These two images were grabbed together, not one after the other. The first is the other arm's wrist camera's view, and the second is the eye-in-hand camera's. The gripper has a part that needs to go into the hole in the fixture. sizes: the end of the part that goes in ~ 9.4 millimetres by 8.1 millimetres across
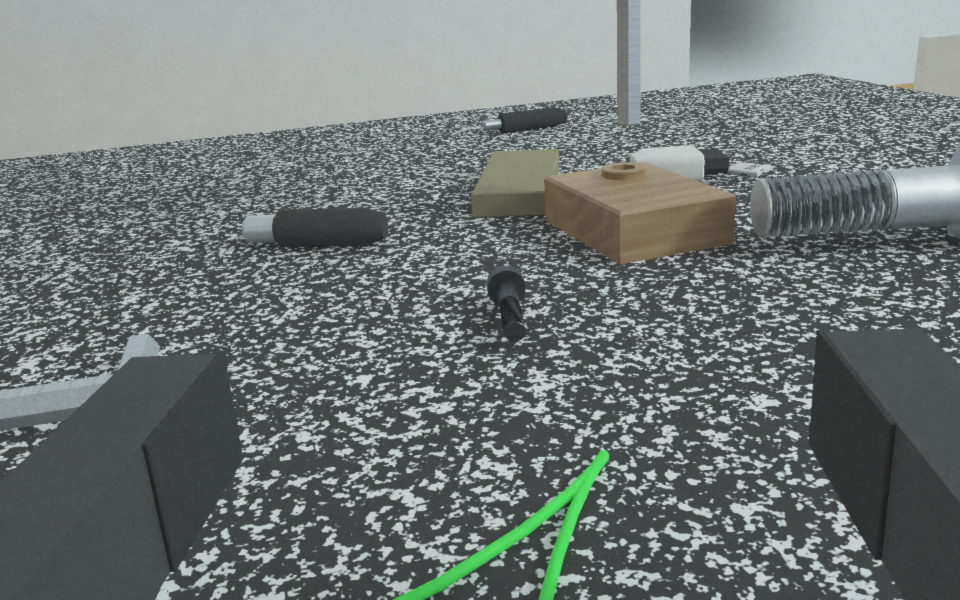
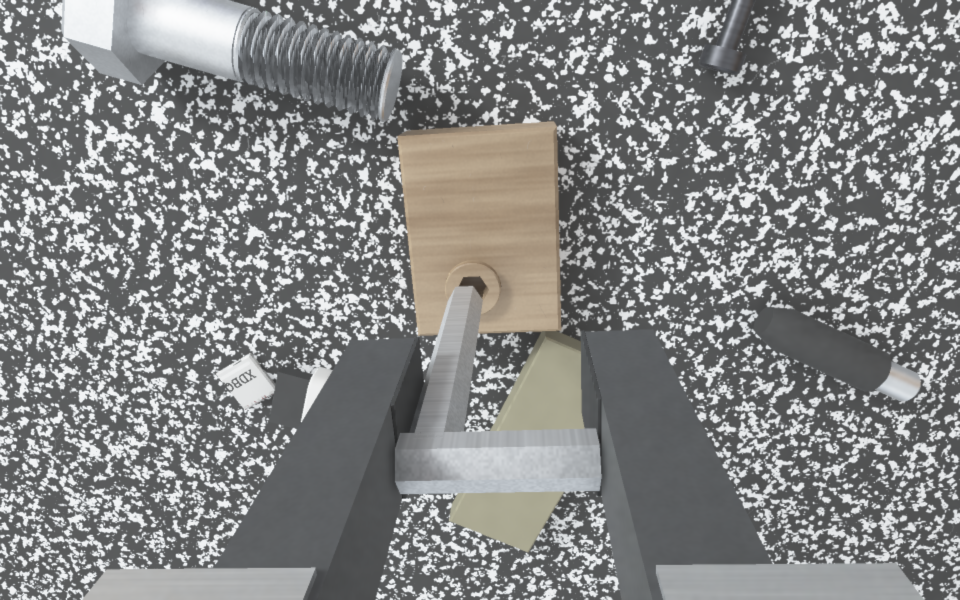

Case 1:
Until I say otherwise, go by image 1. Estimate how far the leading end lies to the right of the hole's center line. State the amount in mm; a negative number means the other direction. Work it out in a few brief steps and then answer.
Leading end at (628, 123), hole at (623, 167)
Gap along the axis ≈ 16.5 mm
Pushed straight in, it lands at (628, 168)
Its miss has a component of 5.4 px to the right
Scale that way ≈ 2.72 px/mm
Offset = 5.4 / 2.72 = 2.0 mm
=> 2.0
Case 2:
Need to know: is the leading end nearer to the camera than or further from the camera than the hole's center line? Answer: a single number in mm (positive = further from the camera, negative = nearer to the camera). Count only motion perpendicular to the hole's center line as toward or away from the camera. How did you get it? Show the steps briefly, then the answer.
Image 1: leading end at (628, 123), hole at (623, 167)
Image 2: leading end at (465, 300), hole at (472, 290)
Let g be the gap along the axis, d the offset away from image 1's camera, and s the offset to the right in image 1
s ≈ 2.0 mm
In image 1 it looks 15.5 mm out along the axis: 0.97 g + 0.23 d = 15.5
In image 2 it looks 3.0 mm out along the axis: 0.33 g + 0.91 d - 0.24 s = 3.0
Solving: g = 16.5 mm, d = -2.2 mm
=> -2.2
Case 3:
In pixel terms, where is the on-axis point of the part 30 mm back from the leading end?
(628, 38)
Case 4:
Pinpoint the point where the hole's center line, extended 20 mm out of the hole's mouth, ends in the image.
(623, 113)
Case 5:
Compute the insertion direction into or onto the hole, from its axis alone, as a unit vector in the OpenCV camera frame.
[0.06, 0.93, 0.36]
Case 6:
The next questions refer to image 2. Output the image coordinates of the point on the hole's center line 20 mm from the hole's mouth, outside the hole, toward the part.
(467, 315)
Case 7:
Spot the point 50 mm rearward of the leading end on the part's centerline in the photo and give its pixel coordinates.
(446, 388)
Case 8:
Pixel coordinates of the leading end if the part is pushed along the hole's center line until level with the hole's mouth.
(469, 280)
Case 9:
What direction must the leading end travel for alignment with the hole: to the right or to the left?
right
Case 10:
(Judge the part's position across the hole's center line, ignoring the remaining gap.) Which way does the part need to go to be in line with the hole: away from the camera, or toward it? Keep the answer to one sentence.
It needs to go away from the camera.
